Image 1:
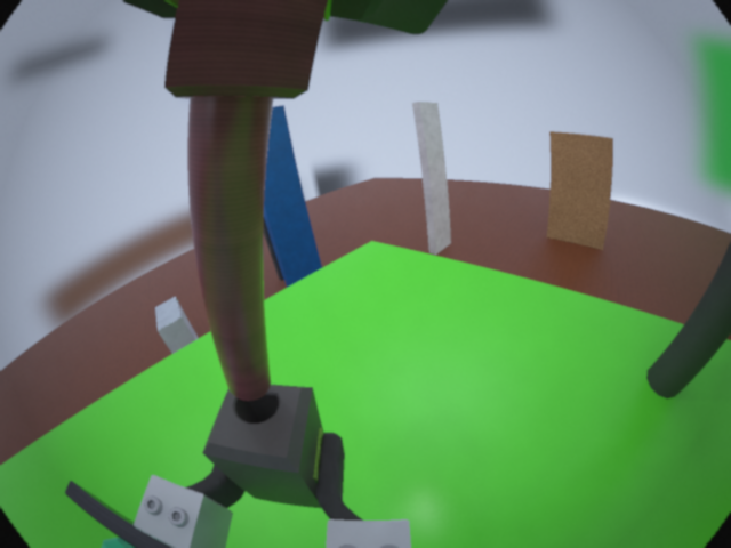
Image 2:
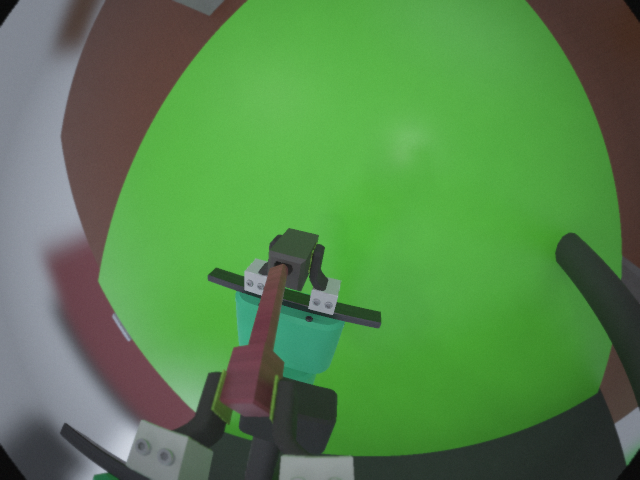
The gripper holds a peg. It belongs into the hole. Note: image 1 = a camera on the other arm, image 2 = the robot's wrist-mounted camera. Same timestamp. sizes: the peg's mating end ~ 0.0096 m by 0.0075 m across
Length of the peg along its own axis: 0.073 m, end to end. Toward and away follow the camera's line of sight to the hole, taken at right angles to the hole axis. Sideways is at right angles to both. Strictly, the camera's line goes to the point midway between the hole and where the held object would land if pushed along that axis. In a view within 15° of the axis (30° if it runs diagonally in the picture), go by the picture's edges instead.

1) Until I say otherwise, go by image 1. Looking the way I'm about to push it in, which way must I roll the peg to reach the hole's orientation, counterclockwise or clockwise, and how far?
Clockwise, 31°.
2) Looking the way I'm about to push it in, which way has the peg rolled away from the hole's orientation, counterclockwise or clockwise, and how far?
Counterclockwise, 31°.
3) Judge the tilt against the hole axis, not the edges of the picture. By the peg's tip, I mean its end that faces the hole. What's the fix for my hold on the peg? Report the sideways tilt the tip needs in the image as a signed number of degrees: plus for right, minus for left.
6°
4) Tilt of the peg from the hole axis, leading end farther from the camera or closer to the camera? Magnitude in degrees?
farther, 10°
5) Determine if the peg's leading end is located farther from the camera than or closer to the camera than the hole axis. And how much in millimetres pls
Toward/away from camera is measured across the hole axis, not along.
farther, 2 mm
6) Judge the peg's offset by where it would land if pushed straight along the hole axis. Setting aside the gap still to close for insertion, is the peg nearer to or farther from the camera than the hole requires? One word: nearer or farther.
farther
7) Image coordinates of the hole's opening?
[256, 403]
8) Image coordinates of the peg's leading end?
[248, 380]
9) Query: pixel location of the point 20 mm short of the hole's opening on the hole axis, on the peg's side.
[226, 335]
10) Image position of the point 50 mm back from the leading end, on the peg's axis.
[231, 103]
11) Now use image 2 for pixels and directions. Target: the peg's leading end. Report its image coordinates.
[278, 270]
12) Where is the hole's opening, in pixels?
[283, 268]
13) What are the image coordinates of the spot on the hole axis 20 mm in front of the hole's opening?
[269, 288]
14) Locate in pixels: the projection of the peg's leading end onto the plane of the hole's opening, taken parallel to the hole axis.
[282, 264]
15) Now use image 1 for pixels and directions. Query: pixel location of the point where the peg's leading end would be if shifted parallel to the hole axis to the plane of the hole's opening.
[255, 396]
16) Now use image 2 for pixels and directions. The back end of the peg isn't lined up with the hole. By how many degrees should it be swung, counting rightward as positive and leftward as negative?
-12°
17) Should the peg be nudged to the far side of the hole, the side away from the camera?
Yes
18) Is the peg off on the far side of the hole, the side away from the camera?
No
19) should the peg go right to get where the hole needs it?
yes
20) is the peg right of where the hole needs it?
no
